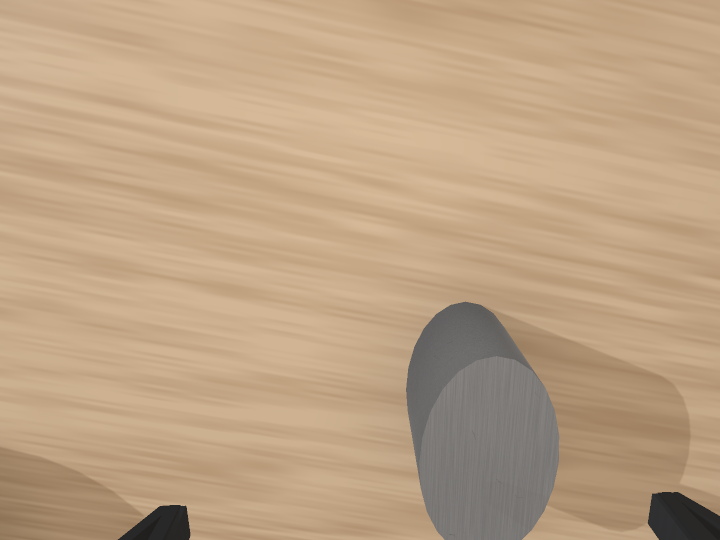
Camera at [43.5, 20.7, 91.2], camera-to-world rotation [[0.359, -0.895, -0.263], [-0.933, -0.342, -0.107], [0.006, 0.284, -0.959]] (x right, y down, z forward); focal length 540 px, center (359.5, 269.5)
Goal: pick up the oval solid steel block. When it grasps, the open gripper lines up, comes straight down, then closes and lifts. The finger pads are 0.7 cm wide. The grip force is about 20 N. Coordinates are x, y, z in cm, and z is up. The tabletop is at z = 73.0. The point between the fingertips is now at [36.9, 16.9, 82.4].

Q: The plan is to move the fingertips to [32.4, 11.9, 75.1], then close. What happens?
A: It slips out as the fingers close.
